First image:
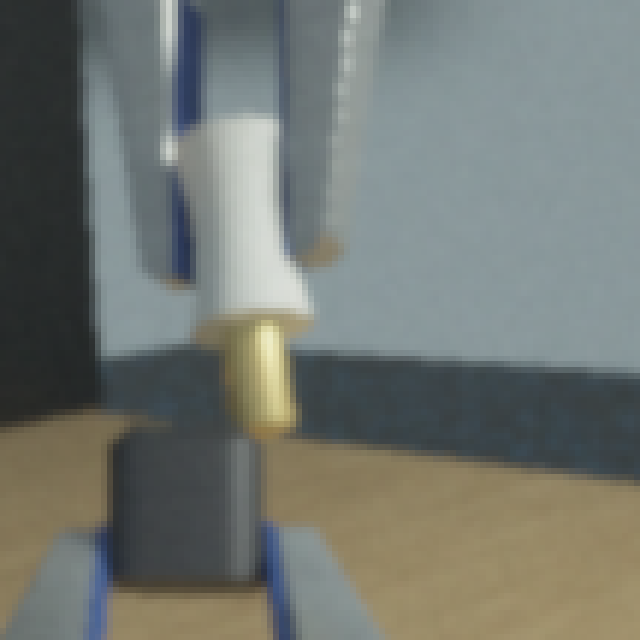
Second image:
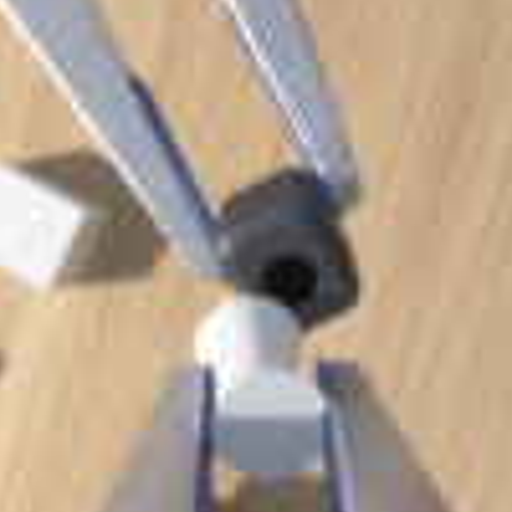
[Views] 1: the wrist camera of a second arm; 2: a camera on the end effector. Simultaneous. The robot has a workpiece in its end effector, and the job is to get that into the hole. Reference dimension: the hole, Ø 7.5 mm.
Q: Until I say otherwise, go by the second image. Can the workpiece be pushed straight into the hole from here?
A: No. Tilt the workpiece's rear end 6° left, pivoting on its leading end. Shift the workpiece 7.0 mm right and 3.7 mm to the near side. Then slide it straight in.
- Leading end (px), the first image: (263, 430)
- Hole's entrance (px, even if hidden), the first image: (188, 438)
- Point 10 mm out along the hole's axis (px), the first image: (188, 347)
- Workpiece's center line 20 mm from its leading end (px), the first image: (243, 255)
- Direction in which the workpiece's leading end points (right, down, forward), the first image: [0.07, 0.97, -0.24]
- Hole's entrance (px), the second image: (290, 281)
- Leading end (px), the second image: (239, 311)
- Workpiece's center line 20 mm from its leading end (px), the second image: (257, 374)
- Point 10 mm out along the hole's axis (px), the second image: (293, 311)
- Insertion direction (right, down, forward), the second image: [0.07, -0.39, 0.92]
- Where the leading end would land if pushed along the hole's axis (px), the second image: (239, 308)
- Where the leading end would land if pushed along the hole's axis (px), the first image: (263, 437)
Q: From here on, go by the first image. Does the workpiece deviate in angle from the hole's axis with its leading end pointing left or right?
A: Right
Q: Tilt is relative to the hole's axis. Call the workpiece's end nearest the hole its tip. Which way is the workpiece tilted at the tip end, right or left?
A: Right
